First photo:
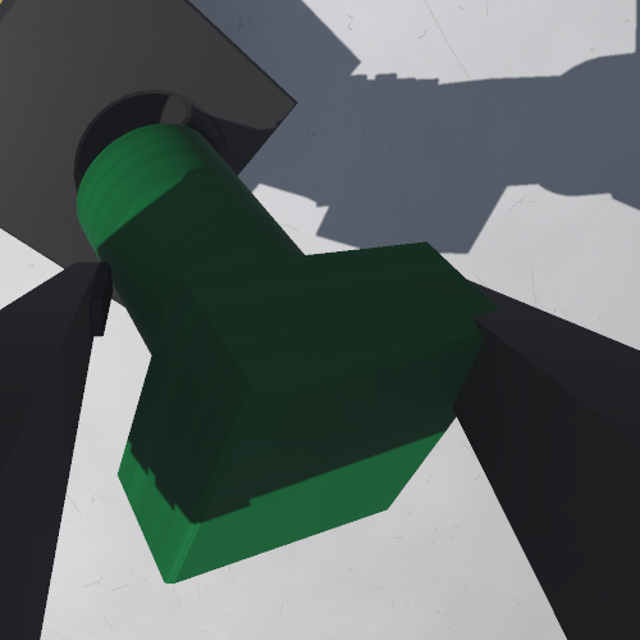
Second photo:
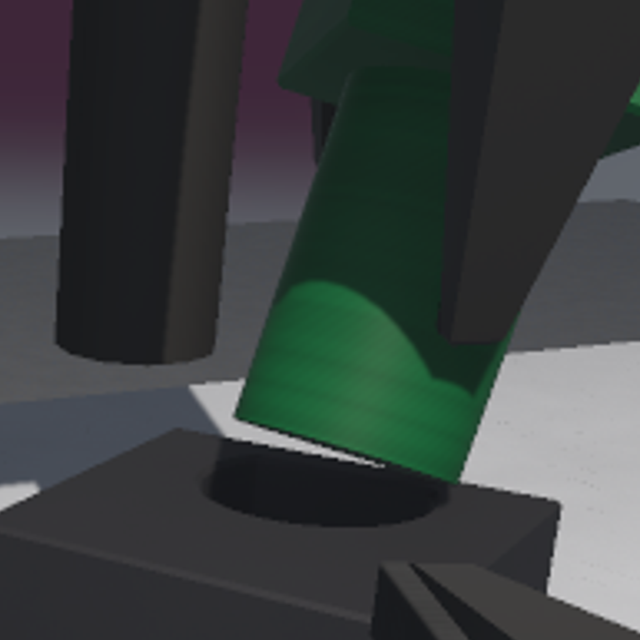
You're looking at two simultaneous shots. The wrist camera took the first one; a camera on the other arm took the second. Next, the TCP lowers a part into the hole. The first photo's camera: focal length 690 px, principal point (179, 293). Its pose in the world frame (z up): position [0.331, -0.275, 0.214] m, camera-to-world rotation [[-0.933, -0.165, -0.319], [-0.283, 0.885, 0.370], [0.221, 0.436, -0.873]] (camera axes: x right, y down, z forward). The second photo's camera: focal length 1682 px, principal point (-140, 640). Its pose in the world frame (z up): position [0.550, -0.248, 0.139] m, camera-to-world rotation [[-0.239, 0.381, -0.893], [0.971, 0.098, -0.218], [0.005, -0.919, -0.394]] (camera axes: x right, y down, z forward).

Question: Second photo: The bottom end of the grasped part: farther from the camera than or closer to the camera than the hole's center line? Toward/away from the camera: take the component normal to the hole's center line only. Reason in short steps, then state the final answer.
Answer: The second photo: tip at (343, 451), hole at (315, 487)
The first photo: tip at (149, 192), hole at (153, 171)
Let g be the gap along the axis, d the offset away from the second photo's camera, and s the offset to the right in the second photo
s ≈ 3.5 mm
In the second photo it looks 5.9 mm out along the axis: 0.95 g + 0.3 d = 5.9
In the first photo it looks 3.5 mm out along the axis: 0.33 g + 0.73 d + 0.59 s = 3.5
Solving: g = 6.5 mm, d = -1.0 mm
Final answer: Closer
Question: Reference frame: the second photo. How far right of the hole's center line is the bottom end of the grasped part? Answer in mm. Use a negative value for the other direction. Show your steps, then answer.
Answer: Tip at (343, 451), hole at (315, 487)
Gap along the axis ≈ 6.5 mm
Pushed straight in, it lands at (338, 491)
Its miss has a component of 23.5 px right
Scale that way ≈ 6.68 px/mm
Offset = 23.5 / 6.68 = 3.5 mm
Final answer: 3.5
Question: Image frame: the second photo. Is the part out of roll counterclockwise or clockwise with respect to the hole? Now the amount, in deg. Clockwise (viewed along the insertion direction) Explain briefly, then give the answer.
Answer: Across its tip, its midline runs from (234, 417) to (452, 485)
Matched to the hole, that would run from (240, 421) to (453, 483)
So it's rolled about 32° counterclockwise
Final answer: Counterclockwise, 32 degrees
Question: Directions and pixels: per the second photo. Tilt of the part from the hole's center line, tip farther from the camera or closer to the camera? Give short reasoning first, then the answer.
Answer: If it were straight, the part would be seen about 74° from end-on
It's seen about 92° from end-on
Its rear end leans 92 - 74 = 18° farther from the camera, so its tip points closer to the camera
Final answer: Closer
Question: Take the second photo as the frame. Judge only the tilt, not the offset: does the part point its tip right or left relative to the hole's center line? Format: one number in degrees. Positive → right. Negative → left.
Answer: -12
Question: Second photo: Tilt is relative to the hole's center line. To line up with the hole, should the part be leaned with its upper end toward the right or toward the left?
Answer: Its upper end should be leaned toward the left.
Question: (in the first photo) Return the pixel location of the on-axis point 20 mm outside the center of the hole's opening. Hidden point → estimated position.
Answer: (171, 197)
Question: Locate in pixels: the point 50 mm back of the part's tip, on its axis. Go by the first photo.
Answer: (255, 345)
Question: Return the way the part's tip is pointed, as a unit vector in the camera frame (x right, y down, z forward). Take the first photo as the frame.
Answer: [-0.41, -0.65, 0.64]
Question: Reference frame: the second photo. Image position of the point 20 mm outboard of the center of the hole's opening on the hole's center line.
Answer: (330, 361)
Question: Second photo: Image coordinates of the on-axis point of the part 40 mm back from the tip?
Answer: (433, 193)
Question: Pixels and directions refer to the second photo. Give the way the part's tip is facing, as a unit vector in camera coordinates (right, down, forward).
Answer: [-0.29, 0.94, 0.15]
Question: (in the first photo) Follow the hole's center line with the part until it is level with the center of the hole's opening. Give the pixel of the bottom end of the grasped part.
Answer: (144, 183)
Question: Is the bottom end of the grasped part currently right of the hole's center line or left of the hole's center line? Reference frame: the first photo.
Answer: Left
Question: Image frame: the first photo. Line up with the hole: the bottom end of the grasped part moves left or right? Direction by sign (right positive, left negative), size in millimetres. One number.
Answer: 2.1
